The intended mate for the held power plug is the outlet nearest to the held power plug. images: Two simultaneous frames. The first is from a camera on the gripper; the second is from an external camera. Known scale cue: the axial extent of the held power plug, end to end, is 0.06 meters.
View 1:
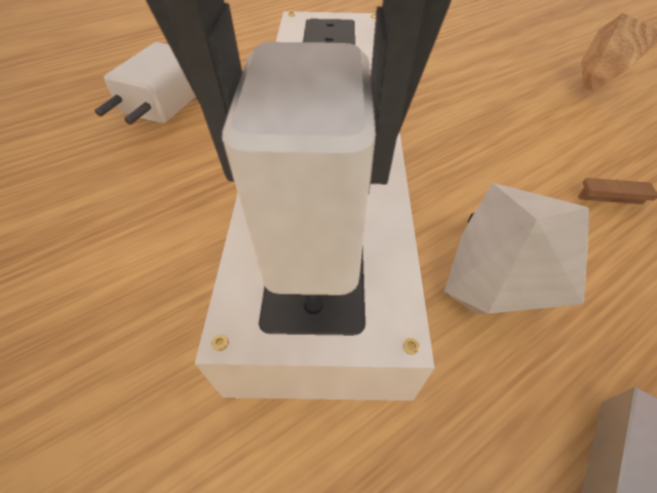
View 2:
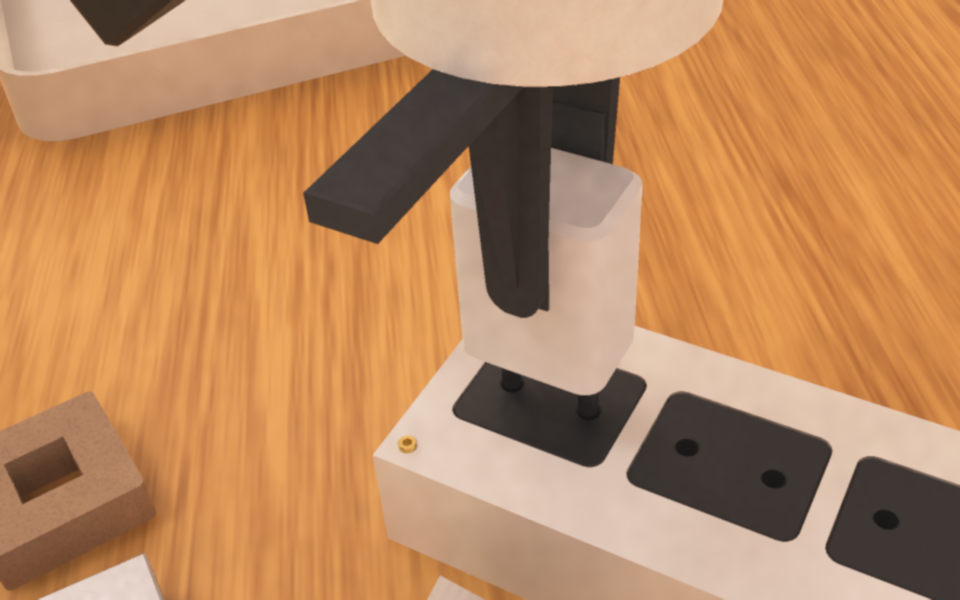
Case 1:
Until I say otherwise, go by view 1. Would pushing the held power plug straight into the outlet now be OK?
Yes. It's lined up and straight, so guide it straight in.

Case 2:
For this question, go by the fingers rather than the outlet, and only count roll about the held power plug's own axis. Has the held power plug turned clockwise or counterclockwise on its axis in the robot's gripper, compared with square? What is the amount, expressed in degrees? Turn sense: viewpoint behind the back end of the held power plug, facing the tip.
0 deg
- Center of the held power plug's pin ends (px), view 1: (315, 277)
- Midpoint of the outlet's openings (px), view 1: (314, 277)
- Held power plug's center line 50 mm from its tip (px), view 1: (306, 133)
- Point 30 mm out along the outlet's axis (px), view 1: (310, 207)
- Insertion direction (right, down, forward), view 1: [-0.02, 0.60, 0.80]
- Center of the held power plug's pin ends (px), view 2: (549, 396)
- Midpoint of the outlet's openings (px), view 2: (549, 396)
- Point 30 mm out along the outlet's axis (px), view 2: (548, 298)
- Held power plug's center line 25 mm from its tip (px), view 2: (548, 315)
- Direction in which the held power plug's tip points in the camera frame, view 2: [0.05, 0.73, 0.68]
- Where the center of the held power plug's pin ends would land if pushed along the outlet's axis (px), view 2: (549, 397)
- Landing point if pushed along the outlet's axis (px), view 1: (315, 277)

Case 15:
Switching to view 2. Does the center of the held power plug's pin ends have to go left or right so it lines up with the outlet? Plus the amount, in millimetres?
Right, 0.1 mm

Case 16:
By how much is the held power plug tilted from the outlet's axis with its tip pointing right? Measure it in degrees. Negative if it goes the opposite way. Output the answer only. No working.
0
